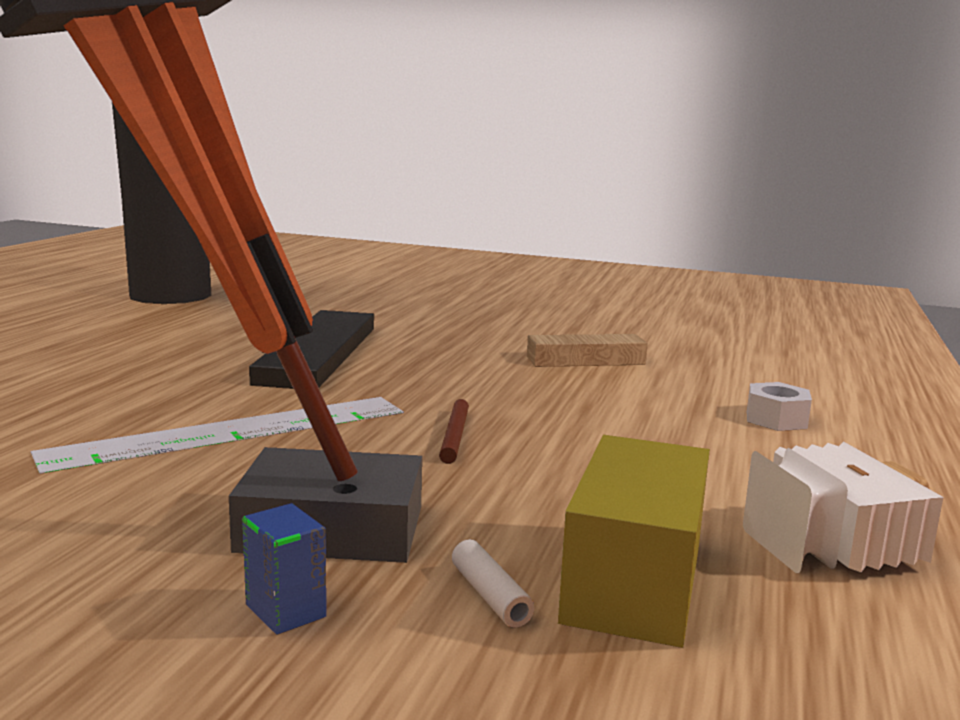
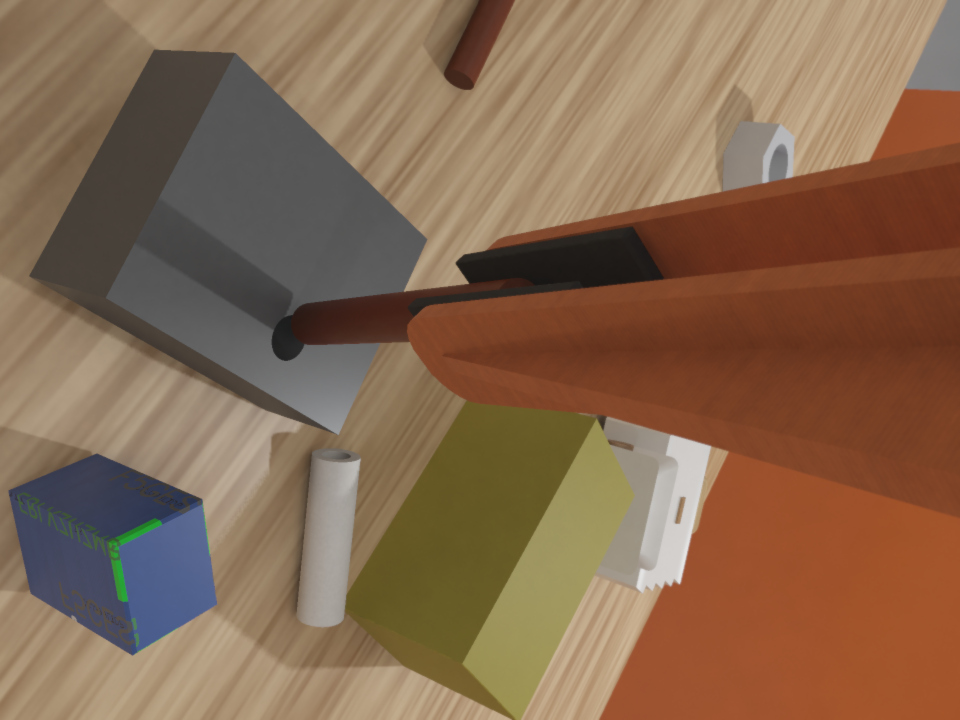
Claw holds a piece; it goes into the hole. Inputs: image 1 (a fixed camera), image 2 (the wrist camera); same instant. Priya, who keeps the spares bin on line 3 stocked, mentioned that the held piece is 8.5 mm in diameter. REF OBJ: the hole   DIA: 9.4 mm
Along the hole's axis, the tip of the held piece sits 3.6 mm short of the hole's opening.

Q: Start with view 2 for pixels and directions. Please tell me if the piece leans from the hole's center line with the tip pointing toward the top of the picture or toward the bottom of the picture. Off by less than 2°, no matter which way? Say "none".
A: Down
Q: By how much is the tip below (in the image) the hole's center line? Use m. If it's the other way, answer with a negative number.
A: -0.0038
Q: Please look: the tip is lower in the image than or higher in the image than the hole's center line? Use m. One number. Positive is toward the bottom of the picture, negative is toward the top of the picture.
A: -0.0038
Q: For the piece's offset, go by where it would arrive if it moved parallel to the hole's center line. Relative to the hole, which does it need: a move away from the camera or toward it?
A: toward
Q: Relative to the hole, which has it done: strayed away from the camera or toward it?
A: away
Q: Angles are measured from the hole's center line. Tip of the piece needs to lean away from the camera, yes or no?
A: No
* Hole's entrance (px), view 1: [345, 488]
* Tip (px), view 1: [347, 475]
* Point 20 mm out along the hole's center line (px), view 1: [344, 439]
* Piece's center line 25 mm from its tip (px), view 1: [320, 418]
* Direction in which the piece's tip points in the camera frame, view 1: [0.38, 0.90, 0.22]
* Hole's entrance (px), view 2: [289, 338]
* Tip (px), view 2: [310, 324]
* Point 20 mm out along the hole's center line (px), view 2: [362, 357]
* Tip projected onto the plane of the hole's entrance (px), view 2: [298, 320]
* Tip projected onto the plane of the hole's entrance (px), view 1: [347, 484]
